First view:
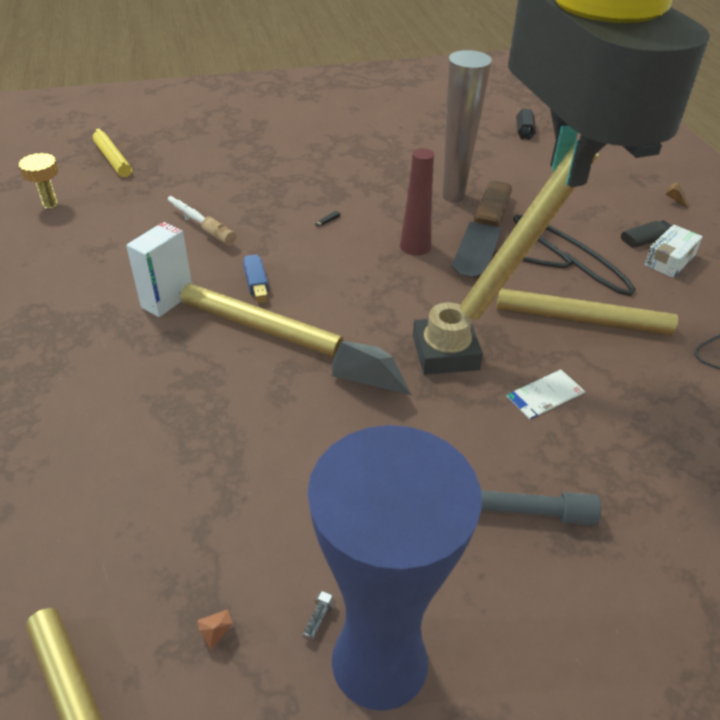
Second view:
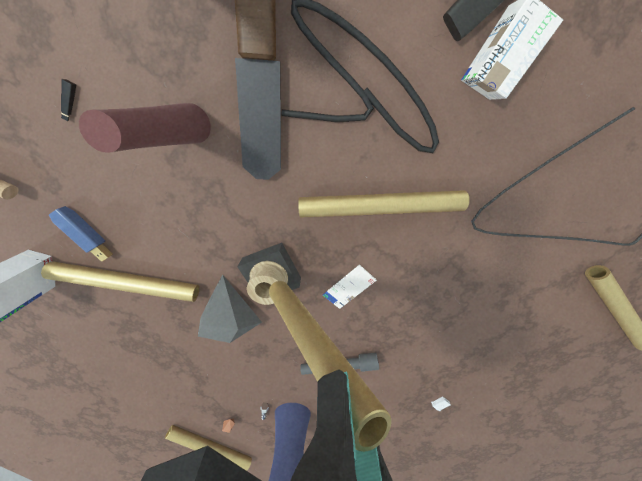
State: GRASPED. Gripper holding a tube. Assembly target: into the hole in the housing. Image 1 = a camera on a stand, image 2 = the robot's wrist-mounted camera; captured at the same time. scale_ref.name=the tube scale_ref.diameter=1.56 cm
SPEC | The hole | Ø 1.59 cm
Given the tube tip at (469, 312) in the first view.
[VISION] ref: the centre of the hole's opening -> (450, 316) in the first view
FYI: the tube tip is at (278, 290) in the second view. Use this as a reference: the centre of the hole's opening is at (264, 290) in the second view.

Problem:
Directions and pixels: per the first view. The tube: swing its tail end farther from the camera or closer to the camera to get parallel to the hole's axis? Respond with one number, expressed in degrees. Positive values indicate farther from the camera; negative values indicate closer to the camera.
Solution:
-12
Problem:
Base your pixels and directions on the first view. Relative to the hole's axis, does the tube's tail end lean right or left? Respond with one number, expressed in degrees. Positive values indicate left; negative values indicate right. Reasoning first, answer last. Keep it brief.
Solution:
Tip at (469, 312)
50 mm back along its center line: (512, 252)
If it were straight, that would be at (479, 250)
The difference has a component of 33.5 px right
At about 1.62 px/mm, that's 33.5 / 1.62 = 20.7 mm
Its tail end leans asin(20.7 / 50) = 24° that way, so its tip points left
Final answer: -24
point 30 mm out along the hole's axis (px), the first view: (455, 280)
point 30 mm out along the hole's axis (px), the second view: (256, 317)
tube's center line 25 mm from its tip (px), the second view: (287, 303)
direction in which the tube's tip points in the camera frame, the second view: [-0.39, -0.20, 0.90]
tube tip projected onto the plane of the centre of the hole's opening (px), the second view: (279, 287)
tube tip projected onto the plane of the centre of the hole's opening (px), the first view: (469, 316)
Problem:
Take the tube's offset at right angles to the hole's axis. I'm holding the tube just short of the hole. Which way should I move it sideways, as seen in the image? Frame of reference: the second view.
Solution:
Left.
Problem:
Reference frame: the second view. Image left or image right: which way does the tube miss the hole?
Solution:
Image right
